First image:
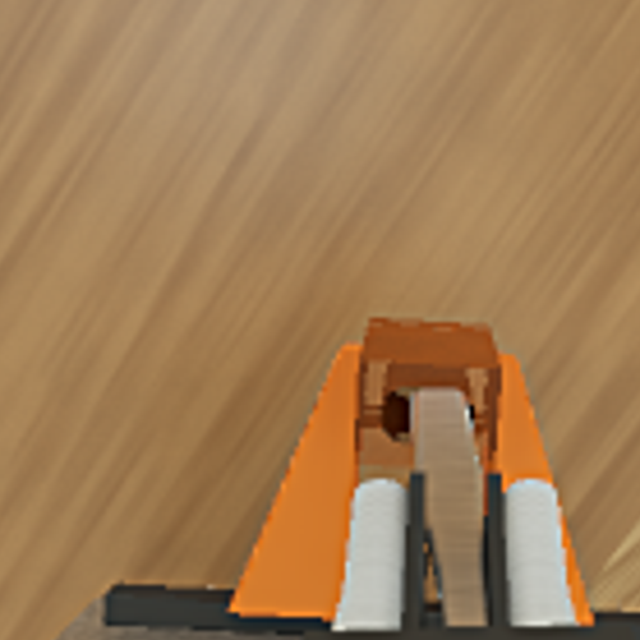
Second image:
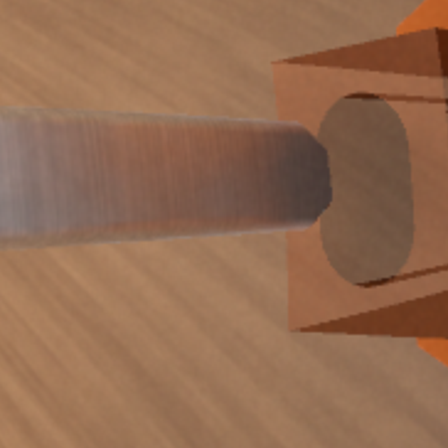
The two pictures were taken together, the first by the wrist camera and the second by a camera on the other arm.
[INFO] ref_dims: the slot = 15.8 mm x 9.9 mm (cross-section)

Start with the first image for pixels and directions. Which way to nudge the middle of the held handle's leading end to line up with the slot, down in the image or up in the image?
Down

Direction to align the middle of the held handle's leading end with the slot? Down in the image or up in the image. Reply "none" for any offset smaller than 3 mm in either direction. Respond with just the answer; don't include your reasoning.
Down

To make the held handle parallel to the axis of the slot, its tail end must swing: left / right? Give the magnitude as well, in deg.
Left, 1°

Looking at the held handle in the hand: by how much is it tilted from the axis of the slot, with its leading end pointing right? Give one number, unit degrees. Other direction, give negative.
-1

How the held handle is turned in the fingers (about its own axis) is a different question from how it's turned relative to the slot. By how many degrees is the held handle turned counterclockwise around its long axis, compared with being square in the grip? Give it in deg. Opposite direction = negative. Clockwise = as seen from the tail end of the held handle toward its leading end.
0

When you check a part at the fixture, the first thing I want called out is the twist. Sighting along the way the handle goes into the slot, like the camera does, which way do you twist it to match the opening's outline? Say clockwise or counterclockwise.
clockwise

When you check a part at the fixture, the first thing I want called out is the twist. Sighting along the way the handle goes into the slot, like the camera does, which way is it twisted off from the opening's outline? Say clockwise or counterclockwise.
counterclockwise

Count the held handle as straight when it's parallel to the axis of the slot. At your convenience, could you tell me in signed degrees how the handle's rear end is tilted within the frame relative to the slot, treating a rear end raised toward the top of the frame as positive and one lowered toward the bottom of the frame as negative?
-2°

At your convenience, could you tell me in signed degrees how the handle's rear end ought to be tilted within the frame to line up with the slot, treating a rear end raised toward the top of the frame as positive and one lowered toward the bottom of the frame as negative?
+2°

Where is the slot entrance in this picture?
(427, 417)

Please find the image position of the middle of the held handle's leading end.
(438, 393)

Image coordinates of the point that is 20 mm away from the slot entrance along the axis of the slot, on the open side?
(427, 449)

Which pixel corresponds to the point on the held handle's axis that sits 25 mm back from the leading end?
(443, 437)

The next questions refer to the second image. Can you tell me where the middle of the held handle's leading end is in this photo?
(322, 175)

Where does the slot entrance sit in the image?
(363, 190)

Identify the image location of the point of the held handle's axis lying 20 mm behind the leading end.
(185, 176)

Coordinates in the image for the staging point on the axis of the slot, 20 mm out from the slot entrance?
(225, 200)

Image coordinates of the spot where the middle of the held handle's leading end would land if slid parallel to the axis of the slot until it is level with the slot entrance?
(323, 175)

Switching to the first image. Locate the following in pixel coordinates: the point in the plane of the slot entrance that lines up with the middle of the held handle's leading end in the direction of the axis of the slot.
(438, 393)

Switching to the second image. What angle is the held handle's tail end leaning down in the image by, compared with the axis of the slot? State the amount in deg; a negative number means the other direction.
-1
